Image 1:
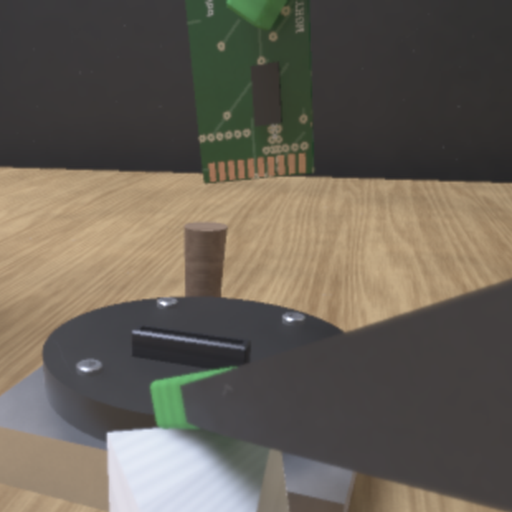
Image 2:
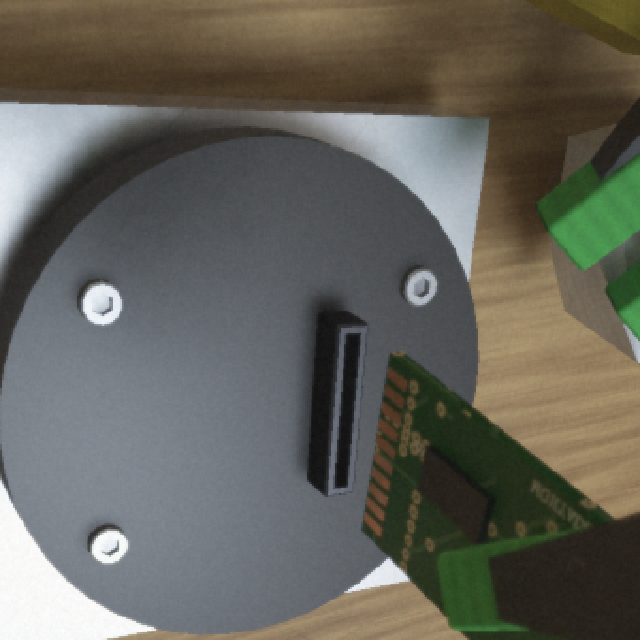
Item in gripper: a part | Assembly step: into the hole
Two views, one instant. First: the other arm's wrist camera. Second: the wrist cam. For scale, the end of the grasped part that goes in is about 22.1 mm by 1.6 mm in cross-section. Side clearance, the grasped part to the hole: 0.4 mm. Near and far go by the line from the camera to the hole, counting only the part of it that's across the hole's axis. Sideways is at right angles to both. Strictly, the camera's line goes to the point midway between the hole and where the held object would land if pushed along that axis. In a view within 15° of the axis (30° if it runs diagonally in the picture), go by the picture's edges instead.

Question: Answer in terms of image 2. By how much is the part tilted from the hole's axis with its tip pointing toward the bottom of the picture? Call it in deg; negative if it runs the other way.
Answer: -4

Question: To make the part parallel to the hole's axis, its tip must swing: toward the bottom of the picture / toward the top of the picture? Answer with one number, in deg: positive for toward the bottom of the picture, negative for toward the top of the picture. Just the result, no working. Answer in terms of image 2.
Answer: 4

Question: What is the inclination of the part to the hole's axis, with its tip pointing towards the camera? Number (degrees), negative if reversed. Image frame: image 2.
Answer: 7

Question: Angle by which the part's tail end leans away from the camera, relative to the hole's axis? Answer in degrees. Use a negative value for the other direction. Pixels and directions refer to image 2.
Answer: 7

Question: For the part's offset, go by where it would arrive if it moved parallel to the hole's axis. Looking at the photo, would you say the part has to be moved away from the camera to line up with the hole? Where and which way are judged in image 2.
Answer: Yes

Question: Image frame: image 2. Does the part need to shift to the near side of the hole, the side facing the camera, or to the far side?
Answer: far

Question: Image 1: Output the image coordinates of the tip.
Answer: (257, 178)

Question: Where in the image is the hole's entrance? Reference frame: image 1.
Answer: (190, 335)

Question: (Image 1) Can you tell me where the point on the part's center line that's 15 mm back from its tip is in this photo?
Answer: (252, 98)

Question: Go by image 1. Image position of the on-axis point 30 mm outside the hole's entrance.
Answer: (195, 188)

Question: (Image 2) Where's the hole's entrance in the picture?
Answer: (346, 413)

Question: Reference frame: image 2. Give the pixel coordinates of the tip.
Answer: (379, 444)

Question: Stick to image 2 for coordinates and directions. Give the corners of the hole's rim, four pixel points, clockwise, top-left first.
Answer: (345, 333), (361, 332), (347, 486), (333, 489)

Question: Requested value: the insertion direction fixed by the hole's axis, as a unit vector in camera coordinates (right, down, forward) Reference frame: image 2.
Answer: [-0.47, -0.46, 0.75]

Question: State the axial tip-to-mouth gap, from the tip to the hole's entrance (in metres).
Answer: 0.031

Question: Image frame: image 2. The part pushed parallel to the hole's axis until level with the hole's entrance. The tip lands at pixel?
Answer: (265, 358)

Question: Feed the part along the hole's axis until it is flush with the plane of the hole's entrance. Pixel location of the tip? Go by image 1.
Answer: (246, 321)

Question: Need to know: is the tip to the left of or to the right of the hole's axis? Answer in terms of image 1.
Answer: right

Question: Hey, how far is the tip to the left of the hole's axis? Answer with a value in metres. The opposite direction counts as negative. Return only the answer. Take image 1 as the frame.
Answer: -0.012
